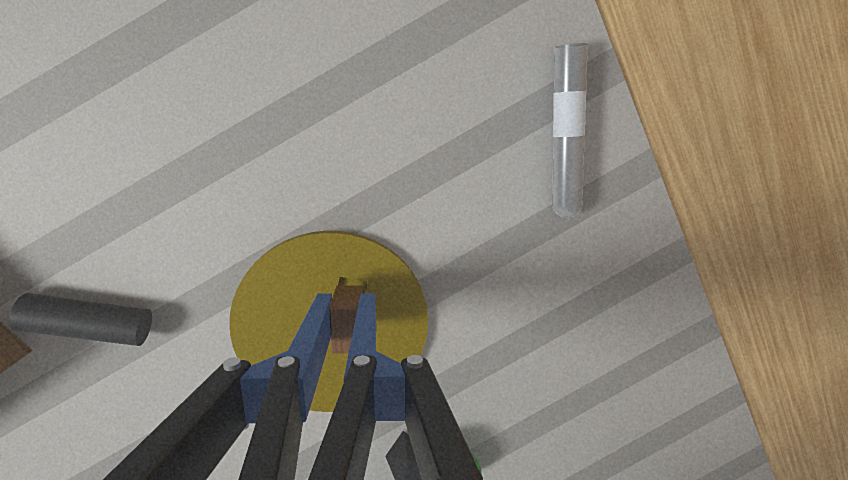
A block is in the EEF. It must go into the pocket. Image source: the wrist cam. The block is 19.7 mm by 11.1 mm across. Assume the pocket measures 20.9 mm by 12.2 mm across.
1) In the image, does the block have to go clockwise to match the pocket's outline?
Yes.

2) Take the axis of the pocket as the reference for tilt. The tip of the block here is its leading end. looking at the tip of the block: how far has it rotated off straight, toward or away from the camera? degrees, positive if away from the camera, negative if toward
-4°

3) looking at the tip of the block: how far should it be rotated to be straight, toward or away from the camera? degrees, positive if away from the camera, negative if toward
+4°

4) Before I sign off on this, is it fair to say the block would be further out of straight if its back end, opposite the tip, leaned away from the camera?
Yes

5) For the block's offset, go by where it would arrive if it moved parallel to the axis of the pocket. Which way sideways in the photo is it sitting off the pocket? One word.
right

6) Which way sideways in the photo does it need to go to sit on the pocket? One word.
left

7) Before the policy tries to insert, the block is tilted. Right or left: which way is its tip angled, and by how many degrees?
Right, 5 degrees

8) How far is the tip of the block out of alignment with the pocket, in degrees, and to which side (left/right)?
5 degrees, right

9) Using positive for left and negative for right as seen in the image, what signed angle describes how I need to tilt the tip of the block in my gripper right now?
5°
